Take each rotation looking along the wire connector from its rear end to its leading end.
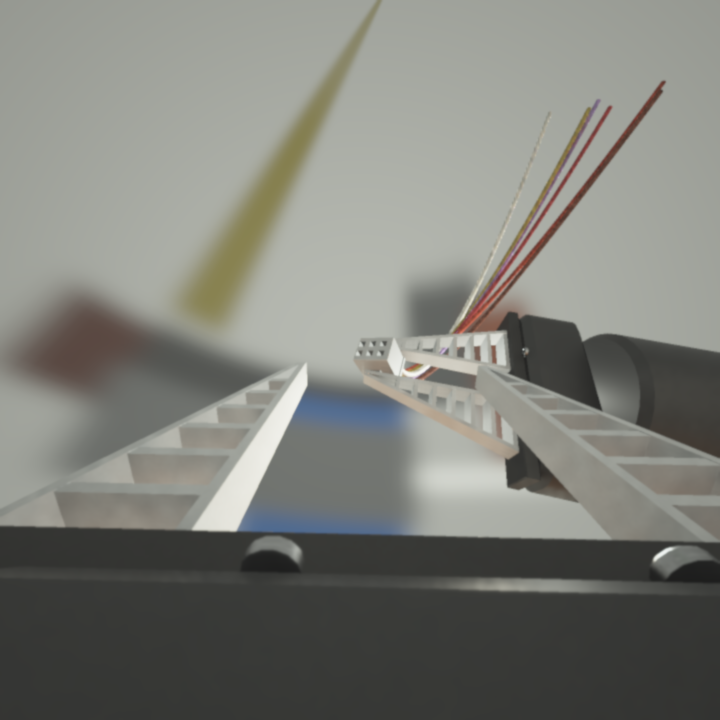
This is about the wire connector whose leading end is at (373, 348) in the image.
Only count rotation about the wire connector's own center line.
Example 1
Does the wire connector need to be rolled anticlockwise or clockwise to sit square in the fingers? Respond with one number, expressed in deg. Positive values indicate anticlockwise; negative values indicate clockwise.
-5
